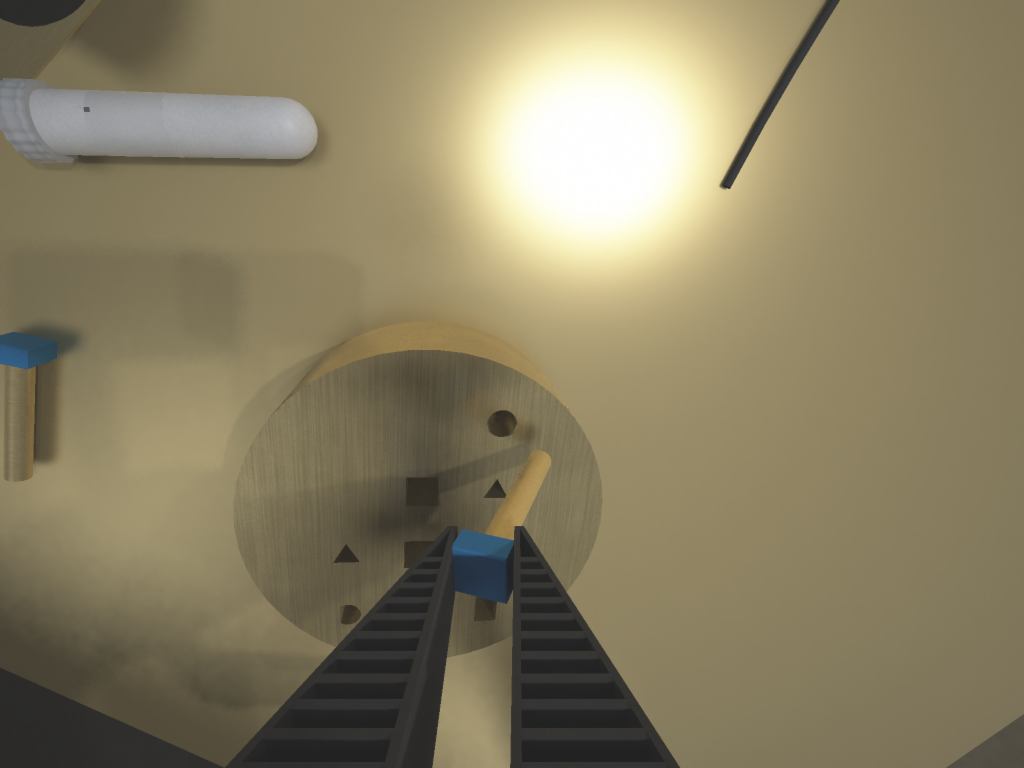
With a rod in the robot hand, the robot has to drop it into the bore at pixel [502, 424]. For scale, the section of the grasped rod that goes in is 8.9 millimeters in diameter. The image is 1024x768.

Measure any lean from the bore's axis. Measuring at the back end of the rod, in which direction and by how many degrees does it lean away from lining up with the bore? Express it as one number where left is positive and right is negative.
+26°
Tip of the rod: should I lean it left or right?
Left.
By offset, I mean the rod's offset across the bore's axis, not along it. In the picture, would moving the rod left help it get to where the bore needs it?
Yes
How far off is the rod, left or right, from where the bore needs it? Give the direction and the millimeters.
8.8 mm right
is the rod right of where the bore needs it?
yes
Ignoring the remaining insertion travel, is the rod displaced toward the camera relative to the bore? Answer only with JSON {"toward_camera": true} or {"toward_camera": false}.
{"toward_camera": false}
